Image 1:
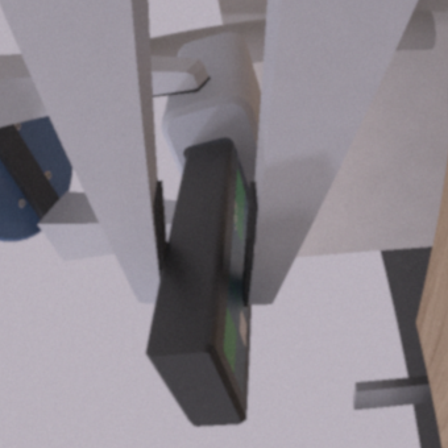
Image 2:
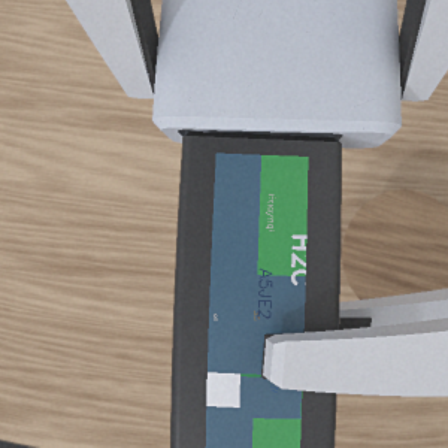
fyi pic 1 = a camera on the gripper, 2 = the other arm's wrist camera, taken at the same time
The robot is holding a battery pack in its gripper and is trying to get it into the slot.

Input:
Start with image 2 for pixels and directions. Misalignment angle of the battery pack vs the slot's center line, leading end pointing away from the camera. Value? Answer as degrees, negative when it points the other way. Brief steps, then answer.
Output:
If it were straight, the battery pack would be seen about 82° from end-on
It's seen about 78° from end-on
Its back end leans 82 - 78 = 4° towards the camera, so its leading end points away from the camera
=> 4
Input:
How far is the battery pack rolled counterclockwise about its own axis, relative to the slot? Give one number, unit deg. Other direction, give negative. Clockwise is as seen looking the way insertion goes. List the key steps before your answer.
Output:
Across its leading end, its midline runs from (190,137) to (332,143)
Matched to the slot, that would run from (191,137) to (332,142)
So it's rolled about 2° clockwise
=> -2
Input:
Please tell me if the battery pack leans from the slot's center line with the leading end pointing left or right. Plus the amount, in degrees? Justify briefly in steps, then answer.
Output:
Leading end at (261,140)
50 mm back along its center line: (254,352)
If it were straight, that would be at (256,350)
The difference has a component of 1.5 px left
At about 4.35 px/mm, that's 1.5 / 4.35 = 0.3 mm
Its back end leans asin(0.3 / 50) = 0° that way
=> 0 degrees
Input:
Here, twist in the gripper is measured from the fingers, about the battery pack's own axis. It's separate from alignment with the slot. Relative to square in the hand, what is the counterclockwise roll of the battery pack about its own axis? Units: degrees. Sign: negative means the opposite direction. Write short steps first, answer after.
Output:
Across its leading end, its midline runs from (190,137) to (332,143)
Square in the fingers, that would run from (192,133) to (326,146)
So it's rolled about 16° counterclockwise
=> 16
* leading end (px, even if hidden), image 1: (222,186)
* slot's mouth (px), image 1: (222,186)
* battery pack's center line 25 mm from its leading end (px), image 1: (217,234)
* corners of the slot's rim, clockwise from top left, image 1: (180,148), (231,135), (260,221), (214,231)
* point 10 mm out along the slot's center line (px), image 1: (222,203)
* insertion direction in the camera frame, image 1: [0.02, -0.75, 0.67]
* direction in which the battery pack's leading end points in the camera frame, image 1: [0.07, -0.76, 0.65]
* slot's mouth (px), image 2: (260,137)
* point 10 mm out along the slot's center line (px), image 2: (259,179)
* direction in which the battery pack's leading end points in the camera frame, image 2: [0.03, -0.96, 0.29]
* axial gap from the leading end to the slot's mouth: 0.7 mm
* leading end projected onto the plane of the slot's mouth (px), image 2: (261,137)
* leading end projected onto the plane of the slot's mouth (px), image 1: (222,185)
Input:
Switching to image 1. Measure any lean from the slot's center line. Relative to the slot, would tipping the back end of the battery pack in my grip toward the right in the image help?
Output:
Yes
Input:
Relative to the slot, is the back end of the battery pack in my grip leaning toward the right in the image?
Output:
No
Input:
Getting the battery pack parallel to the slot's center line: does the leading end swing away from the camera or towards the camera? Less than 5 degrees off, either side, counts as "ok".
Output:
ok
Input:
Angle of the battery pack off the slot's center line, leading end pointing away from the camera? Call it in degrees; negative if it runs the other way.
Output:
-1
